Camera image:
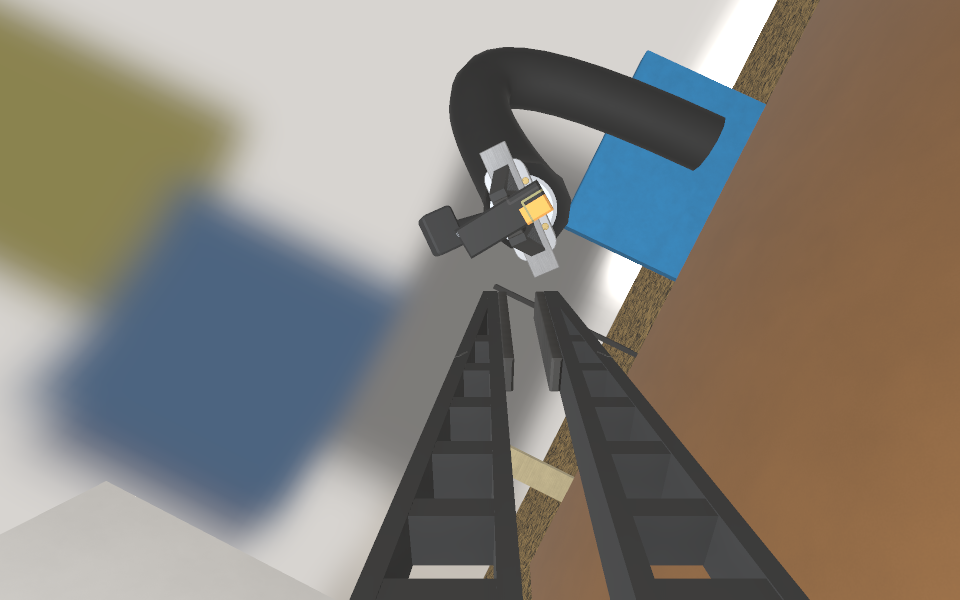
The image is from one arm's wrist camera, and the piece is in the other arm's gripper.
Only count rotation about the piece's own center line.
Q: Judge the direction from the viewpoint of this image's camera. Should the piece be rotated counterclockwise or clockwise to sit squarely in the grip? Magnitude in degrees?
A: clockwise, 6 degrees

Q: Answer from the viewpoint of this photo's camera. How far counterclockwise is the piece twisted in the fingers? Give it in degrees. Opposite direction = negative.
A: 6

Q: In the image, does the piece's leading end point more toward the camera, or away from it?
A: toward

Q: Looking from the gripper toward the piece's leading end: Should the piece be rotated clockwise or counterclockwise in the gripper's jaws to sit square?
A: counterclockwise

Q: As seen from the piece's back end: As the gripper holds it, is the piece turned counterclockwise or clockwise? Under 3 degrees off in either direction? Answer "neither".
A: clockwise
